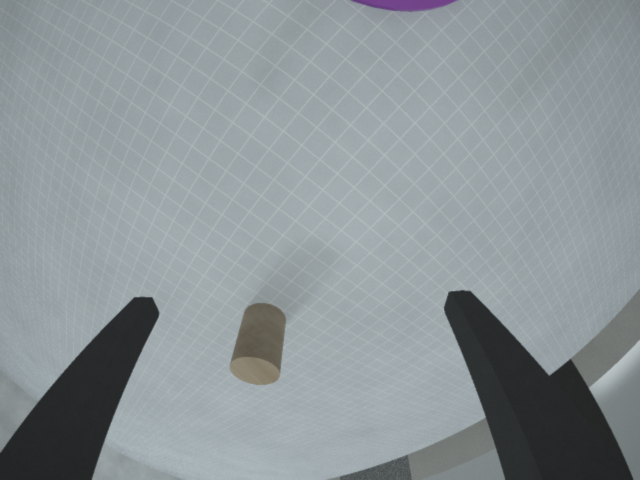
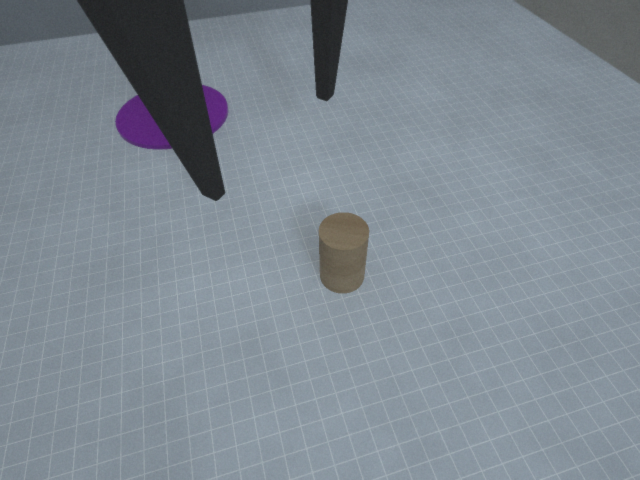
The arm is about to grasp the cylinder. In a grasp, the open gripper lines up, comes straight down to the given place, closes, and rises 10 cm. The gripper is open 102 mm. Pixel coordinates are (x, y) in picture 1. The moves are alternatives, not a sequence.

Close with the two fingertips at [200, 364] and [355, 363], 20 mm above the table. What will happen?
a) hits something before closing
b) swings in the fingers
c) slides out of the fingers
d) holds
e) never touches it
e

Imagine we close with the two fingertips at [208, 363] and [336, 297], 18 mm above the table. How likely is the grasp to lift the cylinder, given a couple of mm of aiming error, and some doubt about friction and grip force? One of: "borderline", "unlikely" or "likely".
likely

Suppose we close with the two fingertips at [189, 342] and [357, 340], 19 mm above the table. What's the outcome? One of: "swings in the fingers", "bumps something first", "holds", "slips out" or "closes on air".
holds
